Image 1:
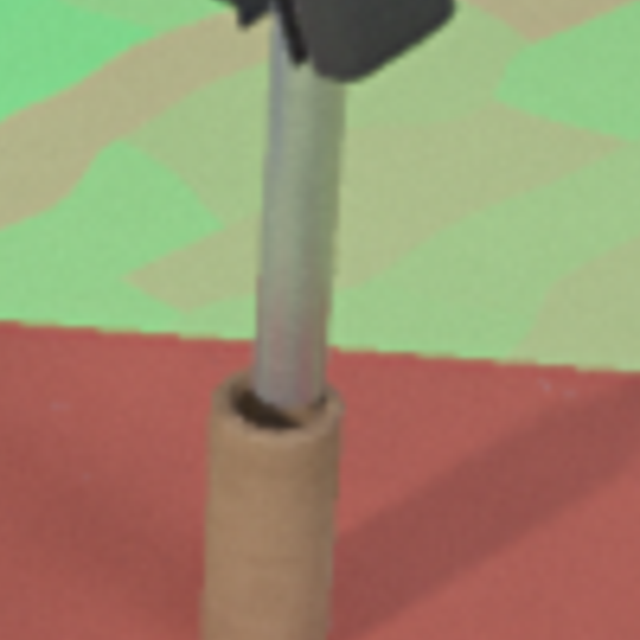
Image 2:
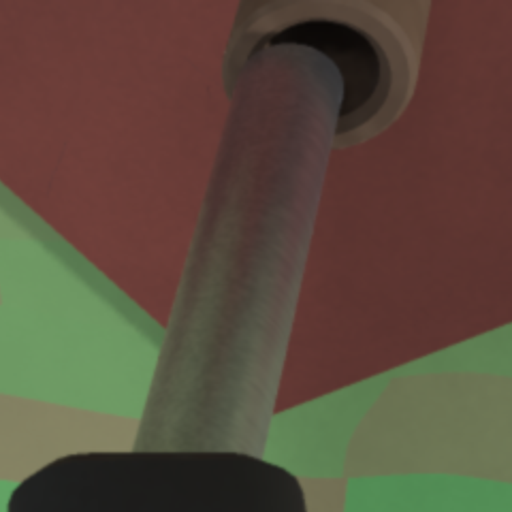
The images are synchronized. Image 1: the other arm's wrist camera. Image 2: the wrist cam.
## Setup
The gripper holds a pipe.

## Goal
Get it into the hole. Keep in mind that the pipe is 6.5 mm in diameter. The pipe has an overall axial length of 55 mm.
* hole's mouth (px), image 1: (277, 400)
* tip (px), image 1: (289, 384)
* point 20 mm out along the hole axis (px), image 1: (287, 207)
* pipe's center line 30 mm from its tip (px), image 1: (307, 88)
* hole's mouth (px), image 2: (316, 79)
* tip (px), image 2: (289, 88)
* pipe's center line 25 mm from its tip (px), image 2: (213, 390)
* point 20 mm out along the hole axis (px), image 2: (259, 313)
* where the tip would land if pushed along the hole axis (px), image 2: (291, 79)
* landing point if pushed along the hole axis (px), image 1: (288, 393)
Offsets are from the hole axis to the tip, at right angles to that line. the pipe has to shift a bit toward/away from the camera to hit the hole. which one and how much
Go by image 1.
toward, 1.1 mm
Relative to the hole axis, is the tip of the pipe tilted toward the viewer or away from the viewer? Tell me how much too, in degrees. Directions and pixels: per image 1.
0°
